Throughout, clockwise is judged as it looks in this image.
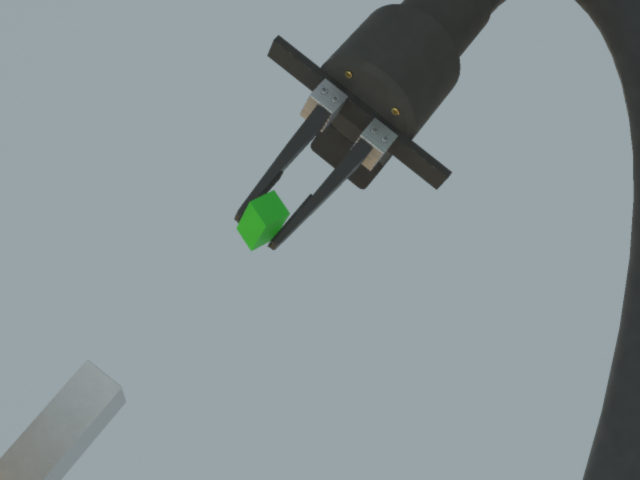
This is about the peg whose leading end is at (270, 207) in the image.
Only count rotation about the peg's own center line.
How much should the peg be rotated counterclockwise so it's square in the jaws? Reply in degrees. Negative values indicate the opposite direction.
20
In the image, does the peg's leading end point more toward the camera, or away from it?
toward
